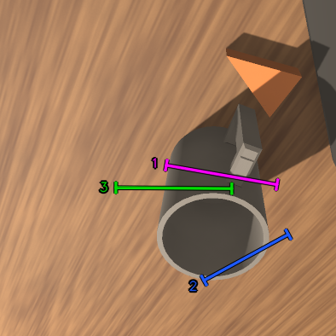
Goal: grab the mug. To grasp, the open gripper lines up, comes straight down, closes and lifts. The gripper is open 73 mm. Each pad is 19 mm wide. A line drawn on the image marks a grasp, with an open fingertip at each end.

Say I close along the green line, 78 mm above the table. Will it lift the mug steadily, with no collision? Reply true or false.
false
